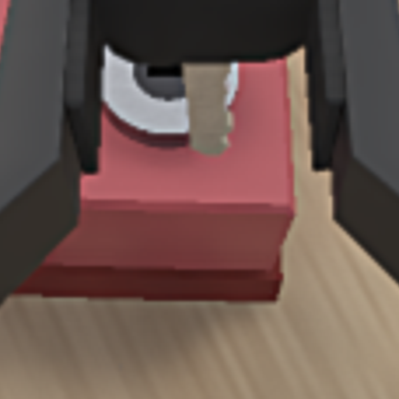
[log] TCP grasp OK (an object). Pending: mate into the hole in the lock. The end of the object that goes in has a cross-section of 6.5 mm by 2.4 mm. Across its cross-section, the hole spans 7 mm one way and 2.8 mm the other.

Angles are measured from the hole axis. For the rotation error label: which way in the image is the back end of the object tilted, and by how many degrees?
Left, 7°

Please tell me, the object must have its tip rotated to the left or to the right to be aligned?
To the left.

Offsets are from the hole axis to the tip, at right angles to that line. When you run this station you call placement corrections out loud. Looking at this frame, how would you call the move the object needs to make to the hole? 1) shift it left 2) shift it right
1

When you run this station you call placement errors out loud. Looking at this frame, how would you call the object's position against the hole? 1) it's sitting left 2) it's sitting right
2

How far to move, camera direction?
22.0 mm away from the camera.

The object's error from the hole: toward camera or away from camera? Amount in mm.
Toward camera, 22.0 mm.

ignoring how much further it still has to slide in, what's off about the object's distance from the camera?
it's too close
